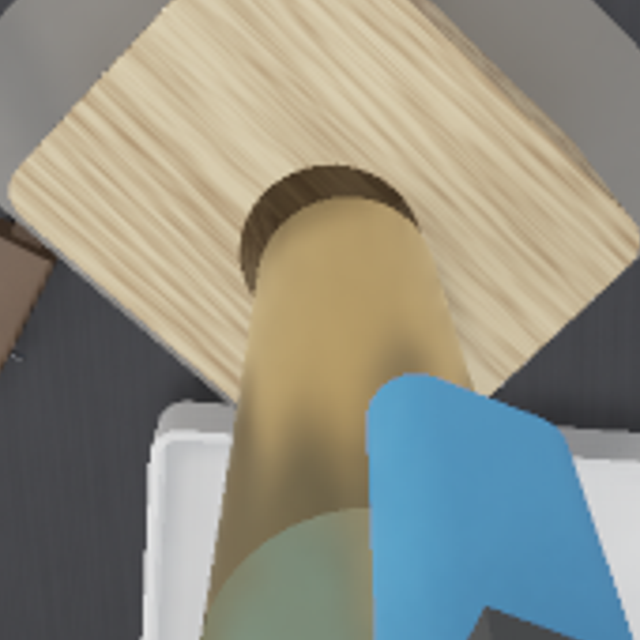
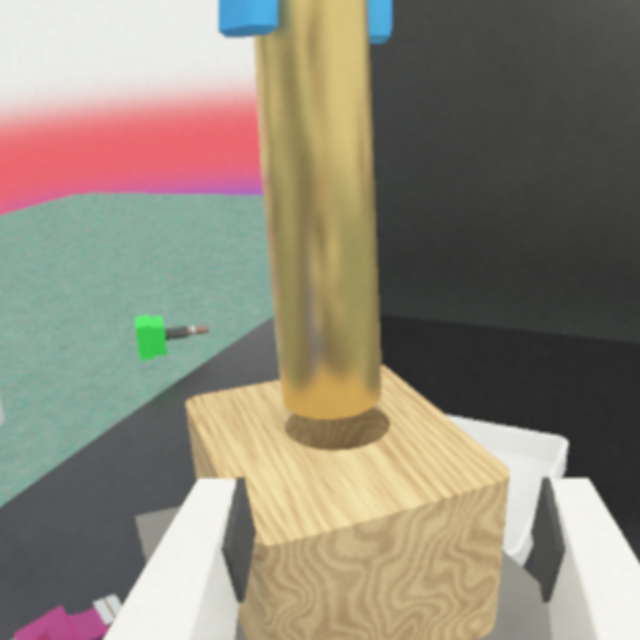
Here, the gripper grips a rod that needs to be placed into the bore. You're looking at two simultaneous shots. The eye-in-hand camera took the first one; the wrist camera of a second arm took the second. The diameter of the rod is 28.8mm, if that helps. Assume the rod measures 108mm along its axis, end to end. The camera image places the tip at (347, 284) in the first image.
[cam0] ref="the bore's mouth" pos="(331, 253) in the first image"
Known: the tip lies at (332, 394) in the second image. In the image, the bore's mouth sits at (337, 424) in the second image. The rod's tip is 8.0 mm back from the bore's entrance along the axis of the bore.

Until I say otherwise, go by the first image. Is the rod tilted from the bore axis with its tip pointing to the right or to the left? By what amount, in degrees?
Left, 1 deg

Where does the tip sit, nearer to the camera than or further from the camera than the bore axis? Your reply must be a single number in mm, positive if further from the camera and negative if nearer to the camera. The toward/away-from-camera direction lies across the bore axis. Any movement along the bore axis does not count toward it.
2.6

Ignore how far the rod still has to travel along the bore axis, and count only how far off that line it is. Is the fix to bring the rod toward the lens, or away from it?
Toward the lens, 2.6 mm.

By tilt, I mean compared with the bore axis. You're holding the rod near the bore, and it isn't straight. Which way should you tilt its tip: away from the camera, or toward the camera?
toward

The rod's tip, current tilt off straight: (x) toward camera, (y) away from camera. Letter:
y
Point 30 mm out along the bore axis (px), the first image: (331, 319)
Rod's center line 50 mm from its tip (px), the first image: (355, 402)
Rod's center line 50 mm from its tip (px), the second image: (320, 223)
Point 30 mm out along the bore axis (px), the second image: (333, 325)
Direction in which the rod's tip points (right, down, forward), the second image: [0.03, 0.92, 0.39]
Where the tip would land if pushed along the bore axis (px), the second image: (333, 419)
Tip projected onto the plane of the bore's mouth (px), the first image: (346, 268)

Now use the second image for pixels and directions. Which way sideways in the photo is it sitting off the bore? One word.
left
